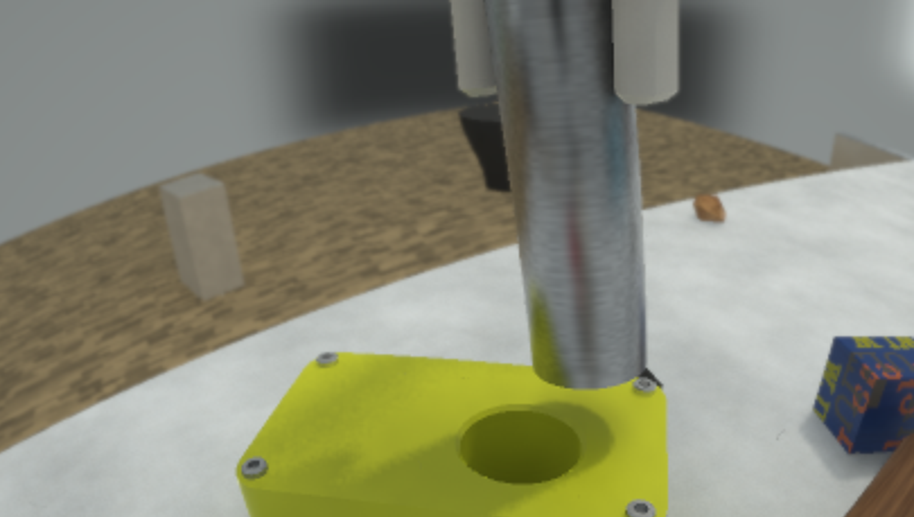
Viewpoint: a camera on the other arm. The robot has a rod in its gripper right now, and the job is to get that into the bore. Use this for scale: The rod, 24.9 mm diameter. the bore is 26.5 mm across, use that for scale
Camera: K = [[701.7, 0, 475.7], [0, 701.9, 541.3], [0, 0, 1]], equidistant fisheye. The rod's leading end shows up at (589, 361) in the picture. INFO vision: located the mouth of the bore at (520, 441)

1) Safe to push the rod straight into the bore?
No. Swing the rod's top 7.3 deg right and 4.0 deg to the near side, pivoting on its tip. Move the rod 14.0 mm left and 10.7 mm to the near side. Then push it straight in.
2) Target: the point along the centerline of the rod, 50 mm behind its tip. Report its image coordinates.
(570, 130)
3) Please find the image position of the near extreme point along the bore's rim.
(516, 480)
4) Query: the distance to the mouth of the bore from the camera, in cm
15.3 cm
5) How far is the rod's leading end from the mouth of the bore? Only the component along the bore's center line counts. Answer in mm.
14.6 mm
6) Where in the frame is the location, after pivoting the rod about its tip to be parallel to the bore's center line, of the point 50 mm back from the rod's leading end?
(605, 133)
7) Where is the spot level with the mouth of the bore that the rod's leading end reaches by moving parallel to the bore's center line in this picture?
(585, 416)
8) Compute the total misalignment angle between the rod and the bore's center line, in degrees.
8.3 deg
